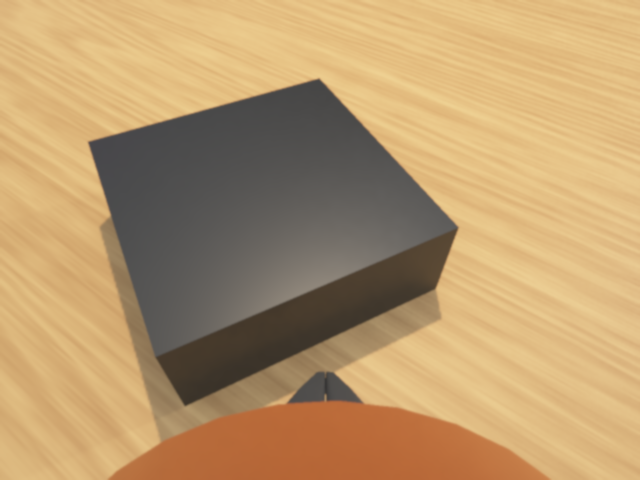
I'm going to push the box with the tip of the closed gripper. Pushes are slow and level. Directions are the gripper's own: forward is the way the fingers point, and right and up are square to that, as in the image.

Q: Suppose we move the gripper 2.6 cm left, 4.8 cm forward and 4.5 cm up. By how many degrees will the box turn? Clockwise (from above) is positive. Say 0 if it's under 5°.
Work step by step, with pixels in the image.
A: The push goes from (325, 376) to (267, 232).
In the image, it goes mostly up.
The center of mass is at (263, 215). Projected to the push's height, it's at (263, 221).
The push's line passes through the center of mass.
Pushing up, through the center of mass, slides it with almost no turn.
Answer: 0

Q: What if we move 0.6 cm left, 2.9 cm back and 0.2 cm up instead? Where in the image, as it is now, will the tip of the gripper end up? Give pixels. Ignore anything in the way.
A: (306, 410)

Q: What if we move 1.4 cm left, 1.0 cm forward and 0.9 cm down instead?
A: (287, 387)

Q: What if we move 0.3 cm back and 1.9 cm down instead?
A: (324, 432)

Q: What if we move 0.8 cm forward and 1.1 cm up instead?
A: (326, 338)

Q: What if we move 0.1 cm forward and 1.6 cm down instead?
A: (324, 418)
